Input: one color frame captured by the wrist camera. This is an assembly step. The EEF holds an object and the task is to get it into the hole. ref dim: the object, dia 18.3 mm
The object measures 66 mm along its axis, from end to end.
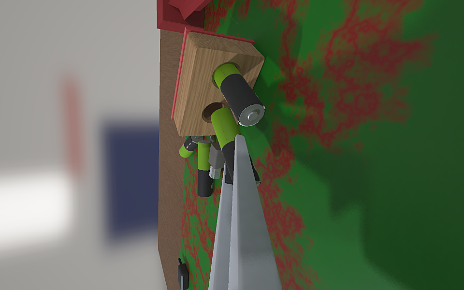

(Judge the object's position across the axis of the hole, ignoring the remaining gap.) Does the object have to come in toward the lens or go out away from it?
in
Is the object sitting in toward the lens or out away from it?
out
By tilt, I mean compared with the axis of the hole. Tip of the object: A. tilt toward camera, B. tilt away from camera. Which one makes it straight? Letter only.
B
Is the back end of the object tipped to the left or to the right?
left
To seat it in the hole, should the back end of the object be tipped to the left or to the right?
right
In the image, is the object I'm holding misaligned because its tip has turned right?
Yes
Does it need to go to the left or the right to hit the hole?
left
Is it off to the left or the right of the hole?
right
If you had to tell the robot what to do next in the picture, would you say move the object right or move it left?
I'd say move it left.
